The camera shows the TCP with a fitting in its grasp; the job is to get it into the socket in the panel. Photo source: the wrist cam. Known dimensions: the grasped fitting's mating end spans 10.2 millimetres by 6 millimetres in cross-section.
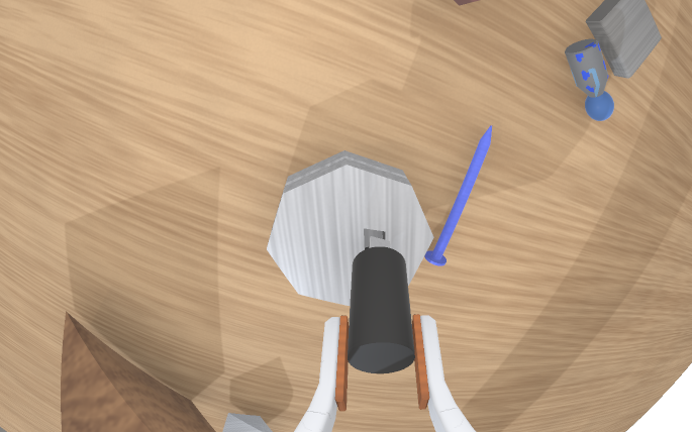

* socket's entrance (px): (374, 242)
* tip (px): (378, 248)
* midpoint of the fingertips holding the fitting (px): (380, 322)
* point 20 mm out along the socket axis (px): (384, 283)
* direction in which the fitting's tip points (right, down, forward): [-0.04, -0.47, 0.88]
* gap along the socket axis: 1.6 mm
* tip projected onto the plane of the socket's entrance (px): (378, 245)

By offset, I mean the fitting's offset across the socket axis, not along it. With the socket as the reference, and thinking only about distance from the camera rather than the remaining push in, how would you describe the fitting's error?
Further from the camera than the target

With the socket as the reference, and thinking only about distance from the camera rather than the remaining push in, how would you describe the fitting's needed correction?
Closer to the camera

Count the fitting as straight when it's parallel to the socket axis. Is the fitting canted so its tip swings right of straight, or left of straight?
Right

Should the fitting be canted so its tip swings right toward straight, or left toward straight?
Left

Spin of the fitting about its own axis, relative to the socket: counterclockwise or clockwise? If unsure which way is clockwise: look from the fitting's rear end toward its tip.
clockwise

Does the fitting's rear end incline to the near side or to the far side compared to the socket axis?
far side

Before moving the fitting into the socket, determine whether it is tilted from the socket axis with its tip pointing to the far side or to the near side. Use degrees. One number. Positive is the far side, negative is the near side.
-10
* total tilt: 13°
